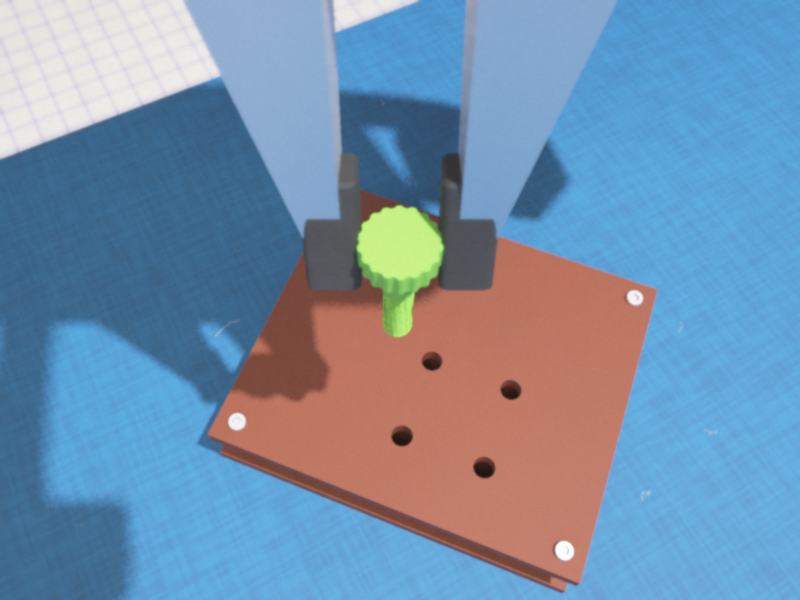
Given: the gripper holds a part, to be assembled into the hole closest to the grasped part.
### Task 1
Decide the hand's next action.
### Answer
Move the part 2.3 mm right and 0.8 mm to the far side. Then push it straight in.

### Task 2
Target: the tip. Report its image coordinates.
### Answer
(397, 324)

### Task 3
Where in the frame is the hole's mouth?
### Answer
(402, 436)

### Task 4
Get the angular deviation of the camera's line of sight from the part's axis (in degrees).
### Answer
25°

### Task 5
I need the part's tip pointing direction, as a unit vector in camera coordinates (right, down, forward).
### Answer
[-0.02, 0.46, 0.89]

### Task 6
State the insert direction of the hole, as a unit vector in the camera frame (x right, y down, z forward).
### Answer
[-0.02, 0.45, 0.89]

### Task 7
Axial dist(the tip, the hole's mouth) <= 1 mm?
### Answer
no

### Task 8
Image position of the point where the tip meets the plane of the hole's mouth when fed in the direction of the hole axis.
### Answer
(392, 438)

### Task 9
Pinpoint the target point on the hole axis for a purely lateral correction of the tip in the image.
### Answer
(410, 320)
